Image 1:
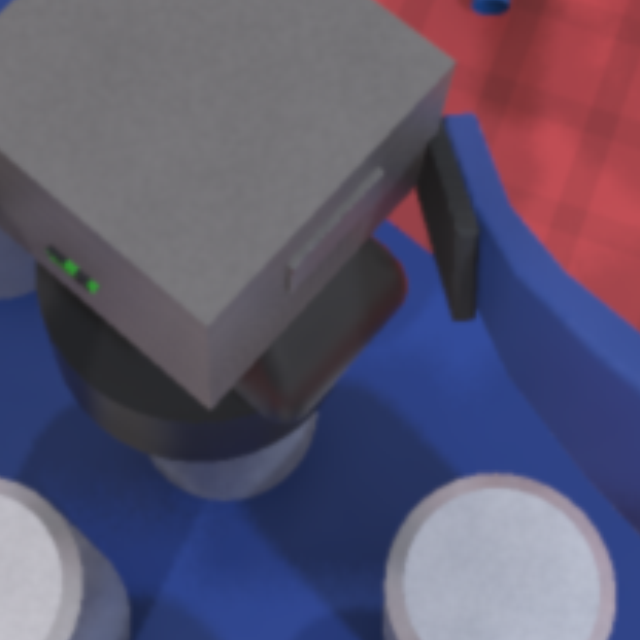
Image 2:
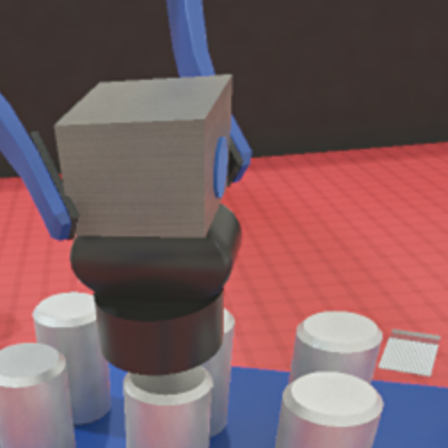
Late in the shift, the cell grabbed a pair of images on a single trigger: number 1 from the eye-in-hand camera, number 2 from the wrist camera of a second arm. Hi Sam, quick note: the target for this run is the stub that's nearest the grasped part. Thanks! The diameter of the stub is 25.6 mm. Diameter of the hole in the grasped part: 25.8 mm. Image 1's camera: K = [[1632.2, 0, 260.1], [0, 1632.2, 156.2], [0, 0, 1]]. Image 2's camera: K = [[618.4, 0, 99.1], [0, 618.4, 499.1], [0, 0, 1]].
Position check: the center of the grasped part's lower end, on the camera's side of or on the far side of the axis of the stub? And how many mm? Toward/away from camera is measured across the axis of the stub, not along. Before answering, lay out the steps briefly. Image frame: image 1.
Image 1: leading end at (201, 314), stub at (198, 330)
Image 2: leading end at (160, 340), stub at (167, 374)
Let g be the gap along the axis, d the offset away from image 1's camera, and s the offset to the right in image 1
s ≈ 1.0 mm
In image 1 it looks 1.5 mm out along the axis: 0.29 g + 0.96 d - 0.01 s = 1.5
In image 2 it looks 9.4 mm out along the axis: 0.86 g - 0.34 d - 0.37 s = 9.4
Solving: g = 10.7 mm, d = -1.7 mm
=> 1.7 mm to the camera's side
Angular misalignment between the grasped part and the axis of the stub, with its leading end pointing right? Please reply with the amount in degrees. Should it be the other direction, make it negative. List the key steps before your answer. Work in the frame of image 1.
Leading end at (201, 314)
50 mm back along its center line: (192, 117)
If it were straight, that would be at (143, 146)
The difference has a component of 56.4 px right
At about 11.9 px/mm, that's 56.4 / 11.9 = 4.7 mm
Its rear end leans asin(4.7 / 50) = 5° that way, so its leading end points left
=> -5
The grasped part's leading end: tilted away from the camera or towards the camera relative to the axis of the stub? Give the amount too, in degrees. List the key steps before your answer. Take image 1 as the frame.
If it were straight, the grasped part would be seen about 17° from end-on
It's seen about 19° from end-on
Its rear end leans 19 - 17 = 2° away from the camera, so its leading end points towards the camera
=> 2 degrees towards
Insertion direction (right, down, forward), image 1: [0.06, 0.37, 0.93]
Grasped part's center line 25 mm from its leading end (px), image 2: (155, 252)
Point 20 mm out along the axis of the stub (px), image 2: (167, 308)
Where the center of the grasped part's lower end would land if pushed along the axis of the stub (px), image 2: (161, 374)
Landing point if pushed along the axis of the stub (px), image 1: (210, 339)
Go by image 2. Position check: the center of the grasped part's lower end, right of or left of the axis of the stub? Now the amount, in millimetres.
1.8 mm left
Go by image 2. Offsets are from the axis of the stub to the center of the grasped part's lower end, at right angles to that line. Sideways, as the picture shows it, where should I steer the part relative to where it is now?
Further right
